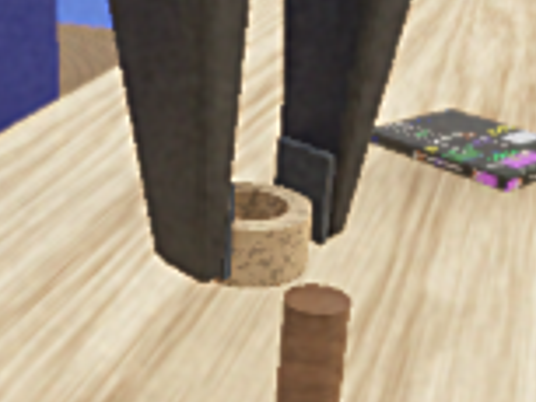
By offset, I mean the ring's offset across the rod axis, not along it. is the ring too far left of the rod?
yes
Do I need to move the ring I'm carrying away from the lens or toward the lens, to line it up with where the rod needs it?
I need to move it toward the lens.
